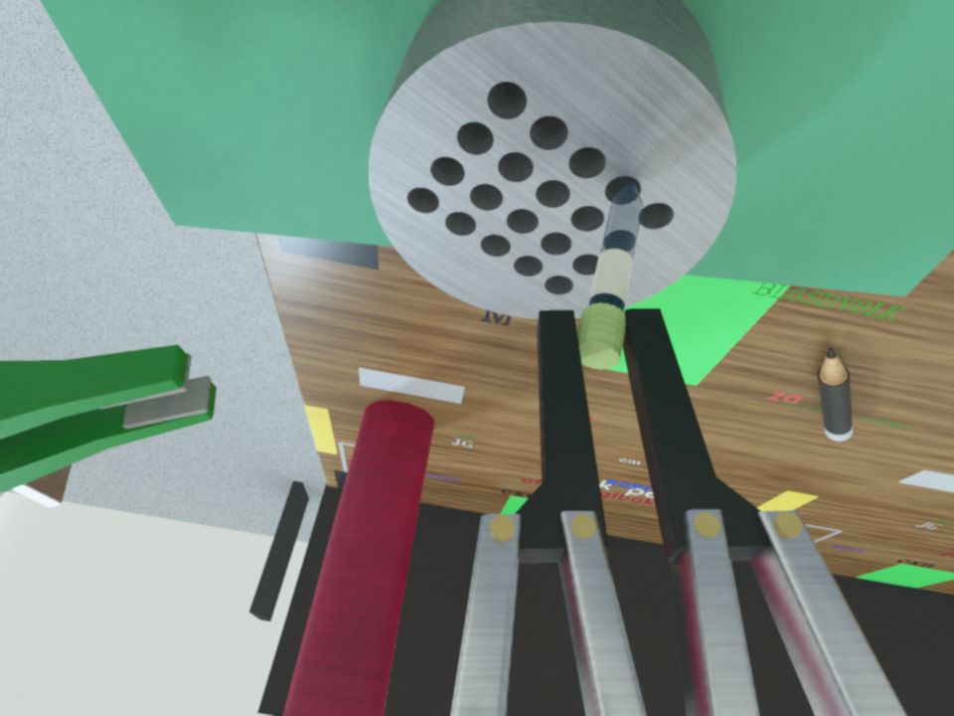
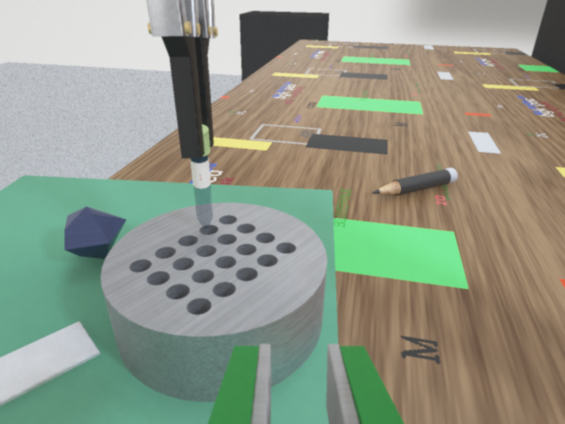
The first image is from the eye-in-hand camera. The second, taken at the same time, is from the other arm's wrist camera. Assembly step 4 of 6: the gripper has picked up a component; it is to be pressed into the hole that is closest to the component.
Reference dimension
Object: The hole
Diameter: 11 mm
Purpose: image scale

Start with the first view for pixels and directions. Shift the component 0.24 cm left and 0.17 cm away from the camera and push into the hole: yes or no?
No. Swing the component's tail end 9° right, pivoting on its tip. Then make that move, and slide it straight in.
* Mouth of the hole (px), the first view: [622, 190]
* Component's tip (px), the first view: [630, 186]
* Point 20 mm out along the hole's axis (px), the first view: [624, 235]
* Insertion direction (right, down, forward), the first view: [0.13, -0.82, 0.56]
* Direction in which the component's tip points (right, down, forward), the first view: [0.28, -0.82, 0.51]
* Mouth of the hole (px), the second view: [208, 229]
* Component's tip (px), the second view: [205, 227]
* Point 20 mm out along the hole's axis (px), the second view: [206, 199]
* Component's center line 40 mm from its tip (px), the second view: [200, 169]
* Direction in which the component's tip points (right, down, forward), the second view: [-0.04, 0.78, 0.62]
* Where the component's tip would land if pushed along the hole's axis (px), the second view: [206, 227]
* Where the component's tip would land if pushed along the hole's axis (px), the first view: [630, 185]

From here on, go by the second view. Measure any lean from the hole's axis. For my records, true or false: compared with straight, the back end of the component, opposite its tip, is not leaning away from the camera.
True

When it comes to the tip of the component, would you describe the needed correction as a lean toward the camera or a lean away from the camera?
Toward
